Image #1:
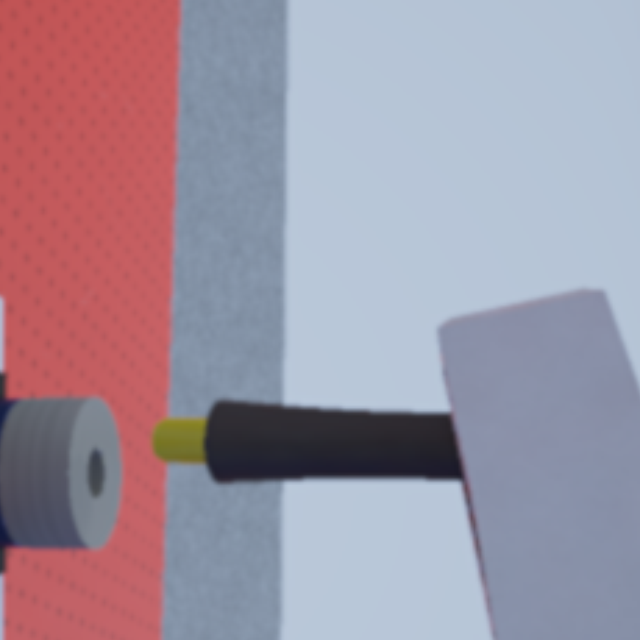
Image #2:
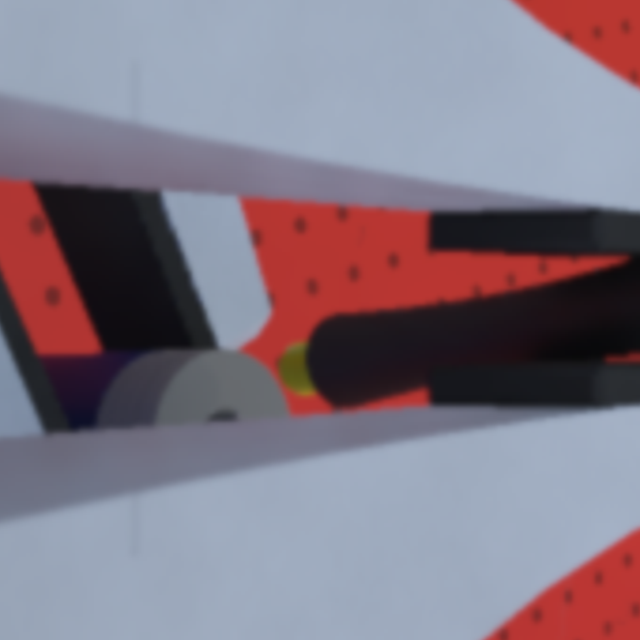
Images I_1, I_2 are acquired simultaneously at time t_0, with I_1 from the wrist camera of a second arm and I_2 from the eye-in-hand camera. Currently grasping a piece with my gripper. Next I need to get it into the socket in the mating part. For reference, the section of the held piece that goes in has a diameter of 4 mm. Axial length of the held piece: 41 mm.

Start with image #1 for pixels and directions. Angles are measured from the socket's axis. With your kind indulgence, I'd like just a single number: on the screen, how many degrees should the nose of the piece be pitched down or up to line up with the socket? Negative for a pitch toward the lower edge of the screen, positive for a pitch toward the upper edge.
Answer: -2°
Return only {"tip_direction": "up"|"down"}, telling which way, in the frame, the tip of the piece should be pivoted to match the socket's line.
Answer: {"tip_direction": "down"}
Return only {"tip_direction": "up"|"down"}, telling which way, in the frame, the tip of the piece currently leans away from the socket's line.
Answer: {"tip_direction": "up"}
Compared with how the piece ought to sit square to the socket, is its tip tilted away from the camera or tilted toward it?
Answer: Away from the camera
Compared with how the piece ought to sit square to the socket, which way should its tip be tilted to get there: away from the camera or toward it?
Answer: Toward it
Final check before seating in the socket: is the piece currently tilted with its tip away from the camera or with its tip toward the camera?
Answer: It is tilted with its tip 8° away from the camera.
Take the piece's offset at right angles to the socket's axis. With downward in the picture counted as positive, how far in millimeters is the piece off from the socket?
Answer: -2.9 mm
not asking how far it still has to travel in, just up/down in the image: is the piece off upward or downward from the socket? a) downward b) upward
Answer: b
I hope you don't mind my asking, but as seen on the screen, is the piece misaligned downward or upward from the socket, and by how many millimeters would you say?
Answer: Upward, 2.9 mm
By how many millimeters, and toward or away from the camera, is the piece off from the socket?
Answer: 4.4 mm toward the camera.
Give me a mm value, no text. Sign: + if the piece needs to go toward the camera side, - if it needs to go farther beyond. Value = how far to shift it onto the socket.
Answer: -4.4
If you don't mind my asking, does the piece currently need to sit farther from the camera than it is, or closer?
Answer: farther
